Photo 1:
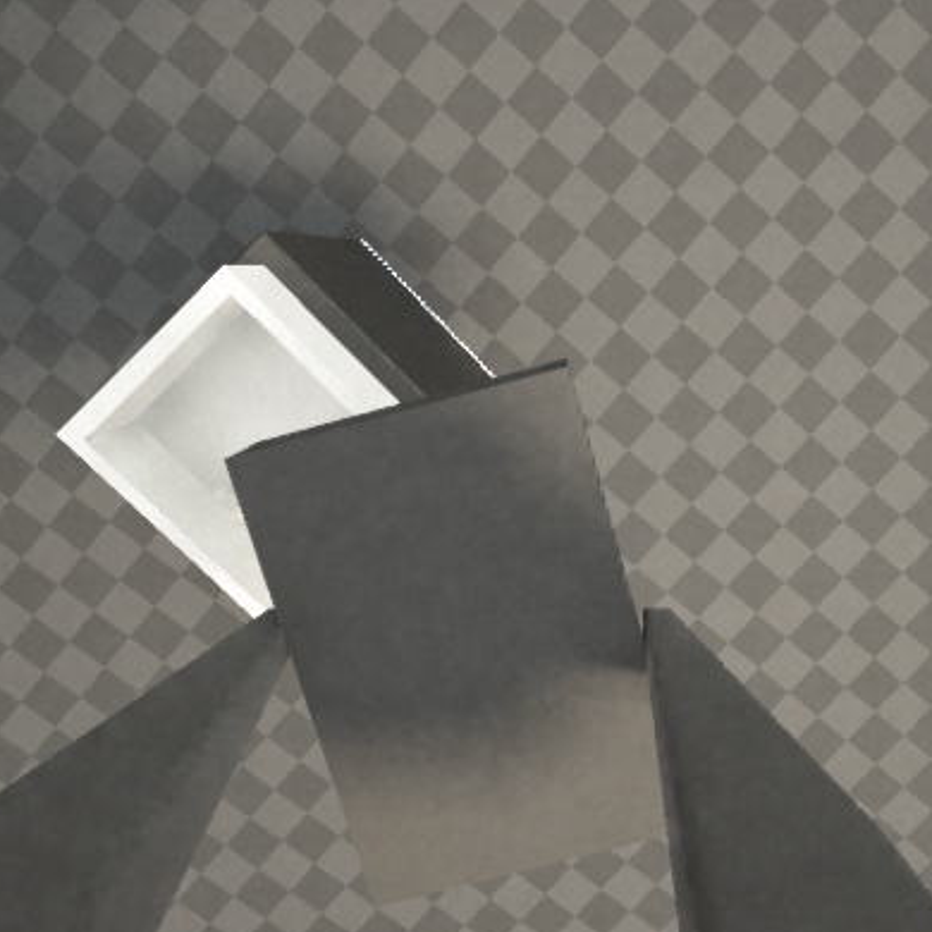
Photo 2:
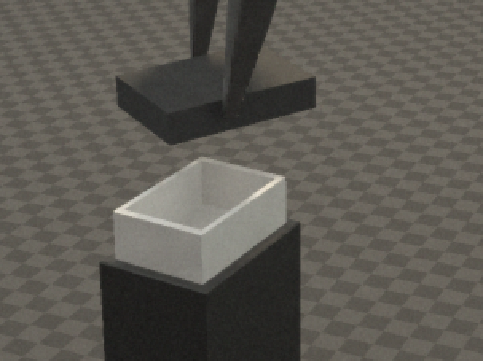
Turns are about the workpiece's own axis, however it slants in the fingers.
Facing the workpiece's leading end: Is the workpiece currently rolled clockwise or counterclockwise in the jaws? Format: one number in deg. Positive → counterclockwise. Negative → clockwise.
-15
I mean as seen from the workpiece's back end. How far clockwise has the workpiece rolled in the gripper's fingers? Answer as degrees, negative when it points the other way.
-15
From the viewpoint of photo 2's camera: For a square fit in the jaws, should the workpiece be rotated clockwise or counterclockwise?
Clockwise
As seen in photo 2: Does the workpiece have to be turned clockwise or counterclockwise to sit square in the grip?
Clockwise
